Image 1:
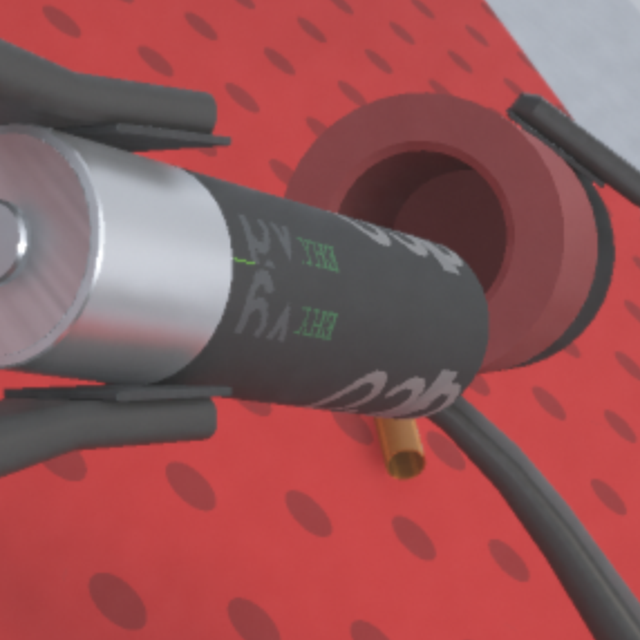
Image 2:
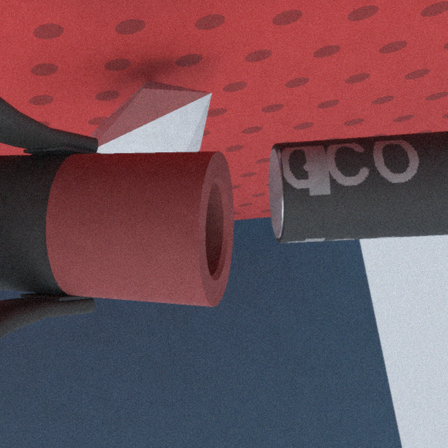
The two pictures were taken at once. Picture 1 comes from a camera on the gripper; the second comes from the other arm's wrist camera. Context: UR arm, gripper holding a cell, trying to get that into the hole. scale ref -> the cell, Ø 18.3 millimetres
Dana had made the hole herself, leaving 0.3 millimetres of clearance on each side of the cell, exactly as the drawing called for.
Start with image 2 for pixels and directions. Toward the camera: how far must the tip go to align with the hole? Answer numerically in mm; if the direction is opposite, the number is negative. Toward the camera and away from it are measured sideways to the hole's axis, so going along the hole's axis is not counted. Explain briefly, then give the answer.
Tip at (275, 193), hole at (217, 229)
Gap along the axis ≈ 11.9 mm
Pushed straight in, it lands at (210, 193)
Its miss has a component of 8.1 px toward the camera
Scale that way ≈ 1.17 px/mm
Offset = 8.1 / 1.17 = 6.9 mm
=> -6.9
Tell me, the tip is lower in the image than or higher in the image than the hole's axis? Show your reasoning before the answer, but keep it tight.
Tip at (275, 193), hole at (217, 229)
Gap along the axis ≈ 11.9 mm
Pushed straight in, it lands at (210, 193)
Its miss has a component of 35.9 px up in the image
Scale that way ≈ 5.11 px/mm
Offset = 35.9 / 5.11 = 7.0 mm
=> Higher
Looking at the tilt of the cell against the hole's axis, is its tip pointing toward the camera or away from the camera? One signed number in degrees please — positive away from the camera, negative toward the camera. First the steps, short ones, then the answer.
If it were straight, the cell would be seen about 82° from end-on
It's seen about 98° from end-on
Its rear end leans 98 - 82 = 16° away from the camera, so its tip points toward the camera
=> -16
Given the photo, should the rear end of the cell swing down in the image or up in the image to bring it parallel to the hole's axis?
Down
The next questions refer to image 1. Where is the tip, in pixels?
(407, 329)
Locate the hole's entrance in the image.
(417, 237)
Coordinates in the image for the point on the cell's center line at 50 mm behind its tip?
(119, 269)
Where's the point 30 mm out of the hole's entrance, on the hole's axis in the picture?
(352, 224)
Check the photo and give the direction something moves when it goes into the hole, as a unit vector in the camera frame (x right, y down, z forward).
[0.34, 0.01, 0.94]
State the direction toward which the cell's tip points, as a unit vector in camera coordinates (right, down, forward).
[0.57, 0.11, 0.81]
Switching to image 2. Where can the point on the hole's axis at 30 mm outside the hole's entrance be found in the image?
(382, 234)
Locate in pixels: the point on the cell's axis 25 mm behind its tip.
(420, 184)
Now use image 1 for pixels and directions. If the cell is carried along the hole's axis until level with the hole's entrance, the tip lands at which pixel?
(430, 328)
